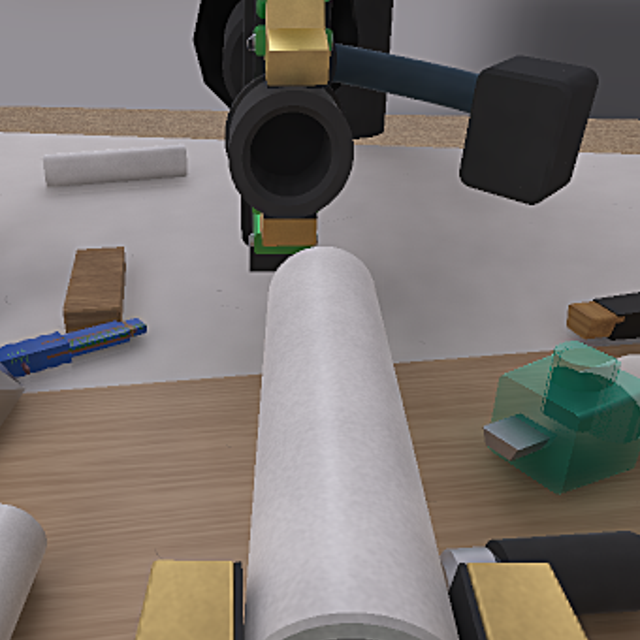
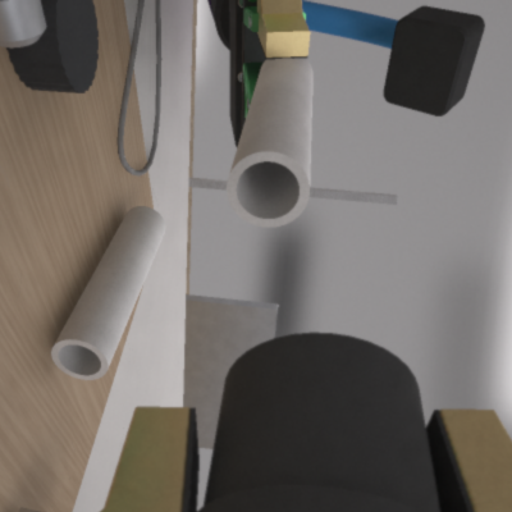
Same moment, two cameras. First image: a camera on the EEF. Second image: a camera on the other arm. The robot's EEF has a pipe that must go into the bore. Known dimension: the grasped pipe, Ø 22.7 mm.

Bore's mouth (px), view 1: (290, 157)
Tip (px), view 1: (321, 297)
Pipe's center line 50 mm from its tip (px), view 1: (330, 419)
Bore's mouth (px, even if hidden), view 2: (318, 398)
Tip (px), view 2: (267, 191)
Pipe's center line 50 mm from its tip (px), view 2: (278, 123)
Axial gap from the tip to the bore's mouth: 65.1 mm
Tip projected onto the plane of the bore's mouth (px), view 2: (239, 379)
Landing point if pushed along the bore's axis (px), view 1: (300, 209)

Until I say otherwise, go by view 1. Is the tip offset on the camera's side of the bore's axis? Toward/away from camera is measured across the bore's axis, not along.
No

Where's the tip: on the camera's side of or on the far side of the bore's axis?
Far side

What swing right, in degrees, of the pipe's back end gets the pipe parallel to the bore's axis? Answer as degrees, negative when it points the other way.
3

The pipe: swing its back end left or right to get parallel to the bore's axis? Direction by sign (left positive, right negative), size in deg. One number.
-3

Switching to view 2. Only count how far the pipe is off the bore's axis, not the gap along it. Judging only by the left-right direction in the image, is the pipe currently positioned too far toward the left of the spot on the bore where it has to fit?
Yes

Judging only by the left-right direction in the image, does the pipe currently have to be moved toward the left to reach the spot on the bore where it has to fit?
No
